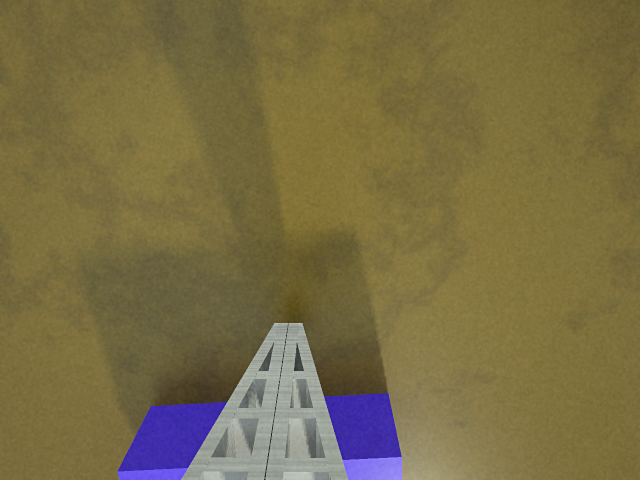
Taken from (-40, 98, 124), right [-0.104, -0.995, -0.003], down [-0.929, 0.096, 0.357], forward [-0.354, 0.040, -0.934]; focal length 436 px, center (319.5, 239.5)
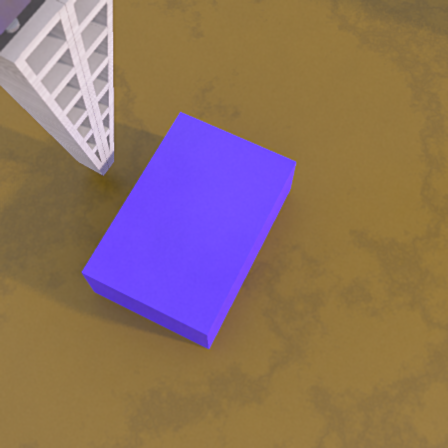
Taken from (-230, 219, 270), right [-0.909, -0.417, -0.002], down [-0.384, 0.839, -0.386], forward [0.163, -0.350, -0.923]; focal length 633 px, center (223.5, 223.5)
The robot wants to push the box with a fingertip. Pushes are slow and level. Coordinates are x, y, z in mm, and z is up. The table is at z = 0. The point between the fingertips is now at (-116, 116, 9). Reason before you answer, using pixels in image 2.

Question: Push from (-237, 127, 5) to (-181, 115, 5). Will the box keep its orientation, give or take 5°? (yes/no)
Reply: Center of mass: (194, 227)
Path: (327, 287) to (223, 215)
Looking along the push, its line passes 16 mm right of the center of mass.
Pushing on the right turns it counterclockwise.
Answer: no
